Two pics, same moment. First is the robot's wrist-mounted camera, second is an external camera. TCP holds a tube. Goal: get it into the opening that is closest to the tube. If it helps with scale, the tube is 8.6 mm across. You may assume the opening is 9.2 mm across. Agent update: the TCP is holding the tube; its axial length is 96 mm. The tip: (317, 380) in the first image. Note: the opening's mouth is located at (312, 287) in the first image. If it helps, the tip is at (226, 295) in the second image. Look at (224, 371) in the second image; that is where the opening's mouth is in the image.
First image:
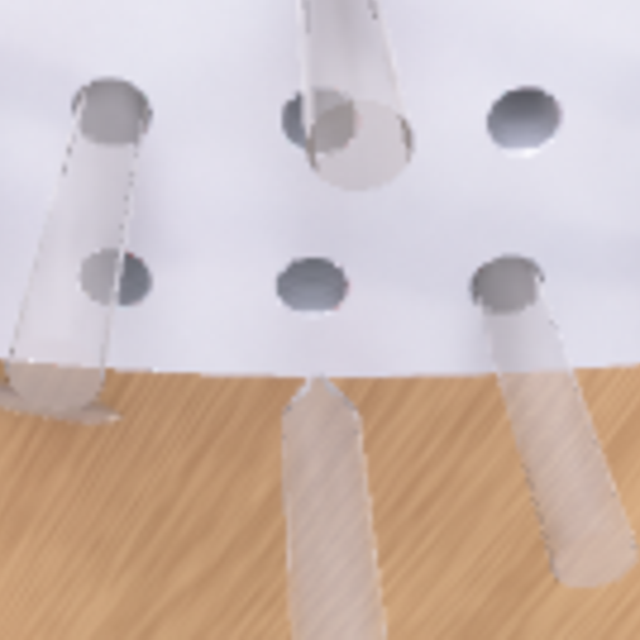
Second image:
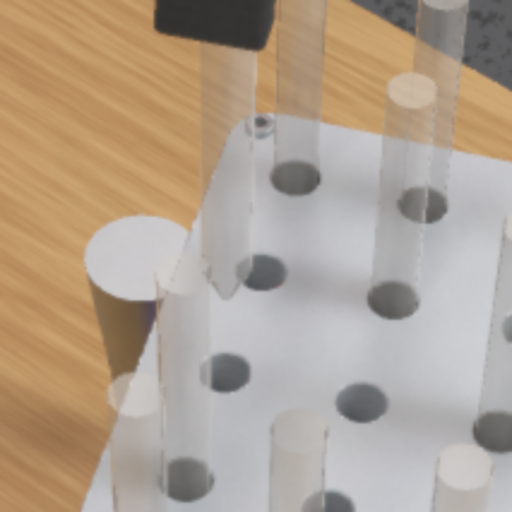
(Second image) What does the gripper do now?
It's lined up and straight, so slide it straight in.
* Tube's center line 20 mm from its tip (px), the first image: (326, 491)
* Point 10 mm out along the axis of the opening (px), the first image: (315, 331)
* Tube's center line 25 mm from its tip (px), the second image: (227, 195)
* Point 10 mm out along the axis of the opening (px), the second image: (225, 335)
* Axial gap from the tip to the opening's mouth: 20 mm
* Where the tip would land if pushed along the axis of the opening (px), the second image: (225, 370)
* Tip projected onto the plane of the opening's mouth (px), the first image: (310, 287)
